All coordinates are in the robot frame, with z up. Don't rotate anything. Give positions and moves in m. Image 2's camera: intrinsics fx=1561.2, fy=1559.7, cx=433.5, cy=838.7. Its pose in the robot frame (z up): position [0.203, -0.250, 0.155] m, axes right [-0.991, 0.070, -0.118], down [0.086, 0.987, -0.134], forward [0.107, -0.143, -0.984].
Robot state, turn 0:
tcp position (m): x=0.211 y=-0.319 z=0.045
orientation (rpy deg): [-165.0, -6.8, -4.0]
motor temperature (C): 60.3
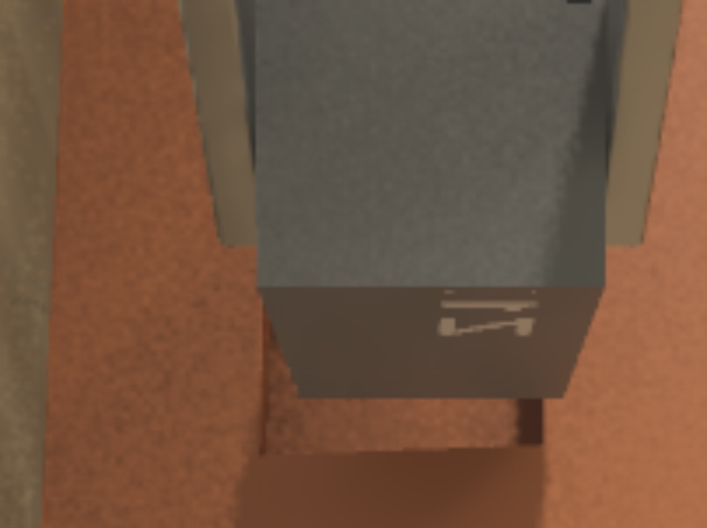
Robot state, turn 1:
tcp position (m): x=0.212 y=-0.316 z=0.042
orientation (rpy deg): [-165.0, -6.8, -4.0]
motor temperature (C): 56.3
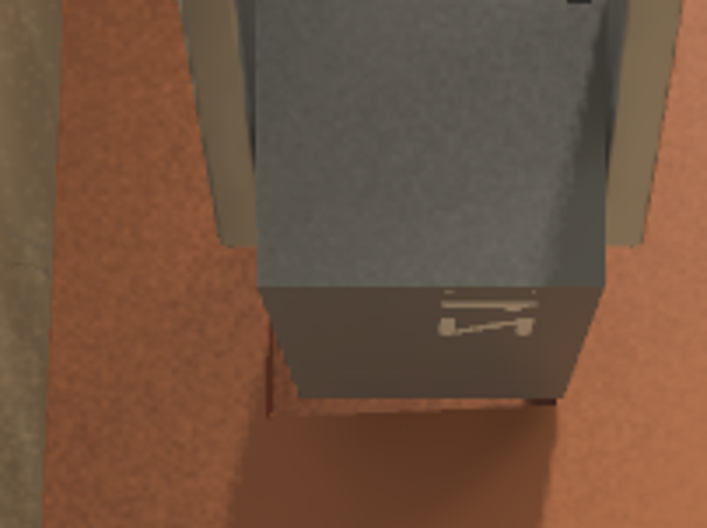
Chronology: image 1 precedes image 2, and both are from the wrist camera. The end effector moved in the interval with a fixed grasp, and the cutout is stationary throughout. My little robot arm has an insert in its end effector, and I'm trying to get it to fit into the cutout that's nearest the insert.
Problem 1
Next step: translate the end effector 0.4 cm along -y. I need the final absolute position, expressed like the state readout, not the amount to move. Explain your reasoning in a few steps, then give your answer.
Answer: Now at x=0.212 y=-0.316 z=0.042
Move by x=0.000 y=-0.004 z=0.000
x: 0.212 + 0.000 = 0.212
y: -0.316 - 0.004 = -0.320
z: 0.042 + 0.000 = 0.042
Answer: x=0.212 y=-0.320 z=0.042

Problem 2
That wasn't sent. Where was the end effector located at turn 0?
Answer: x=0.211 y=-0.319 z=0.045
